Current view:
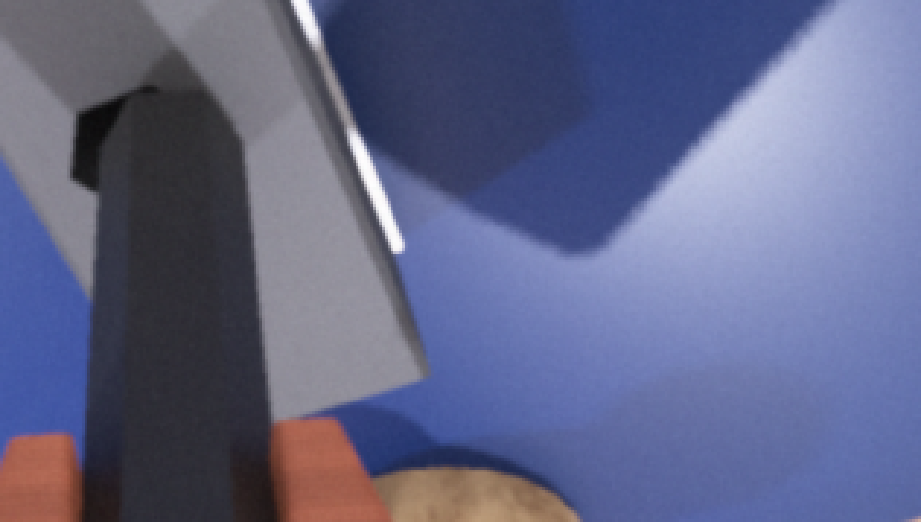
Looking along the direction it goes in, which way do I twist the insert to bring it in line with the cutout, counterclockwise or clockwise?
Twist it 20° counterclockwise.
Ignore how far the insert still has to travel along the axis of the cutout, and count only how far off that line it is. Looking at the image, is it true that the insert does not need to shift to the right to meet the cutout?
Yes
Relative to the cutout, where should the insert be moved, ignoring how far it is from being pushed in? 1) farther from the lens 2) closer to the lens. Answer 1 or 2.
1
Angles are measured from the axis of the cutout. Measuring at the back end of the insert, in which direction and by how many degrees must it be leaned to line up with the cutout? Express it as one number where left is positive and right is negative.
-2°
